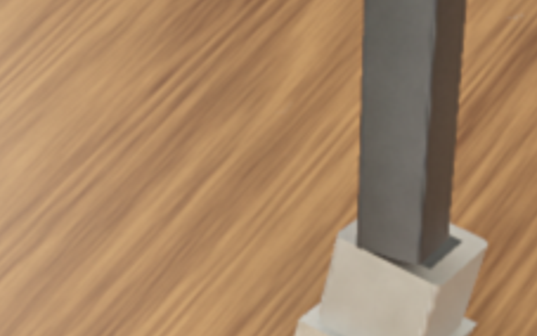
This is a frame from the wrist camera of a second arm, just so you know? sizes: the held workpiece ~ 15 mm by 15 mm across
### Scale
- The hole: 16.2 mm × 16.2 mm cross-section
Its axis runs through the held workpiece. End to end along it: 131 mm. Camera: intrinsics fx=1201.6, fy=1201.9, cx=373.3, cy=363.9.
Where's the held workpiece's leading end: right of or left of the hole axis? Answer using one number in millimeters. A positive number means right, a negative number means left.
-2.1

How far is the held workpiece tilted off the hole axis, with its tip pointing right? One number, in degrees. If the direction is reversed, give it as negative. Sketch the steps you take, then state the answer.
Tip at (403, 241)
30 mm back along its center line: (410, 104)
If it were straight, that would be at (439, 112)
The difference has a component of 30.4 px left
At about 5.14 px/mm, that's 30.4 / 5.14 = 5.9 mm
Its back end leans asin(5.9 / 30) = 11° that way, so its tip points right
So: 11

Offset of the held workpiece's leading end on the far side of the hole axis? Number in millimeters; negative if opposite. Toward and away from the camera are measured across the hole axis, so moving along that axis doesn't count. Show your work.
Tip at (403, 241), hole at (414, 238)
Gap along the axis ≈ 1.8 mm
Pushed straight in, it lands at (400, 248)
Its miss has a component of 13.3 px towards the camera
Scale that way ≈ 2.38 px/mm
Offset = 13.3 / 2.38 = 5.6 mm
So: -5.6

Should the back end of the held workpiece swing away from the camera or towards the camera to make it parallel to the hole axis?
Towards

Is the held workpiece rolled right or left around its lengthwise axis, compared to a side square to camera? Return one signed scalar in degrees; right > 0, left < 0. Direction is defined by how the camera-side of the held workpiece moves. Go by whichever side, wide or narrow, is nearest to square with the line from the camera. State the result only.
-25
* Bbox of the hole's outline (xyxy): [363, 210, 463, 269]
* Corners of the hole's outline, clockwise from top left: (363, 236), (399, 210), (463, 241), (430, 269)
